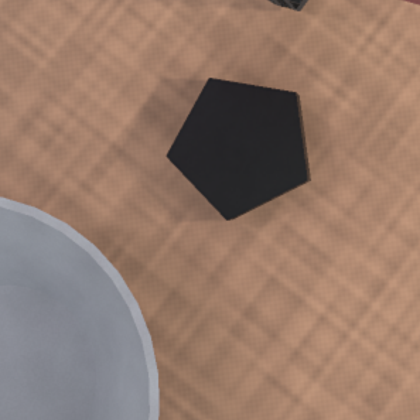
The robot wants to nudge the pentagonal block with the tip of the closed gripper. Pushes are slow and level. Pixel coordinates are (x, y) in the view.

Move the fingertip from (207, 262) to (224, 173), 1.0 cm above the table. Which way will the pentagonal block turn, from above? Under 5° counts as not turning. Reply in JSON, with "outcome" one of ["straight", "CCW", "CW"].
{"outcome": "straight"}
